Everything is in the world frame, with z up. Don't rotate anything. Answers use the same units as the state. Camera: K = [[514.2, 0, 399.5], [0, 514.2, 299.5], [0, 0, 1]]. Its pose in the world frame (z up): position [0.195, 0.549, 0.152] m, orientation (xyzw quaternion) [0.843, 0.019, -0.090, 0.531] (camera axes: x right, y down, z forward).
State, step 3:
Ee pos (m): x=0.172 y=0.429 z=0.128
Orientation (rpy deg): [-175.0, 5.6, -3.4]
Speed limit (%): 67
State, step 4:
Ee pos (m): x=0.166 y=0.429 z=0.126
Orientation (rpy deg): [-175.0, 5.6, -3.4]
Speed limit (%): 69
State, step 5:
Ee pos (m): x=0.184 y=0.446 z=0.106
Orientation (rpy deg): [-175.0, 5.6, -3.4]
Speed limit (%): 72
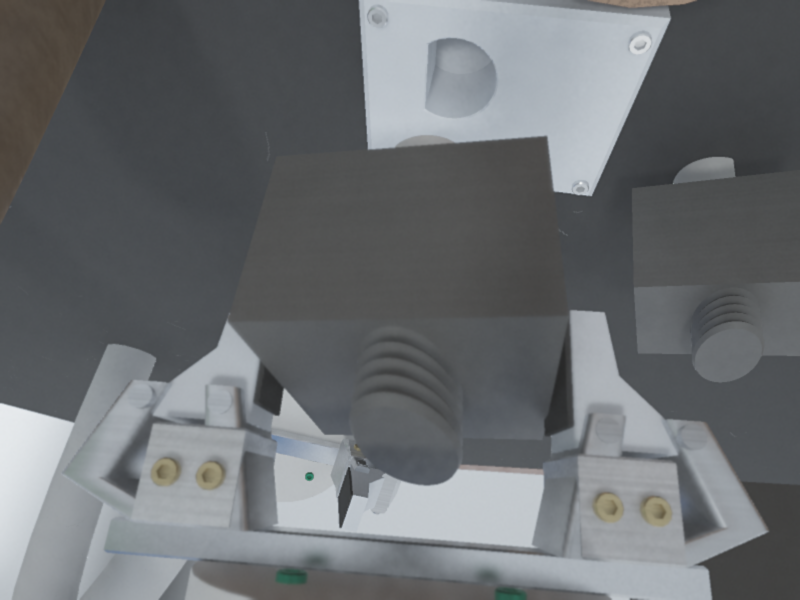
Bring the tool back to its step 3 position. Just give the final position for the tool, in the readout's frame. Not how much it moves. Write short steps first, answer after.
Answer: Now at x=0.184 y=0.446 z=0.106
Move by x=-0.012 y=-0.017 z=0.022
x: 0.184 - 0.012 = 0.172
y: 0.446 - 0.017 = 0.429
z: 0.106 + 0.022 = 0.128
Final answer: x=0.172 y=0.429 z=0.128
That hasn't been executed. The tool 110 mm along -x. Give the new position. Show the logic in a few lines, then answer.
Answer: Now at x=0.184 y=0.446 z=0.106
Move by x=-0.110 y=0.000 z=0.000
x: 0.184 - 0.110 = 0.074
y: 0.446 + 0.000 = 0.446
z: 0.106 + 0.000 = 0.106
Final answer: x=0.074 y=0.446 z=0.106
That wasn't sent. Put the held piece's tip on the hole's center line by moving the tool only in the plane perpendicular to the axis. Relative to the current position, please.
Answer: x=0.003 y=0.006 z=-0.001
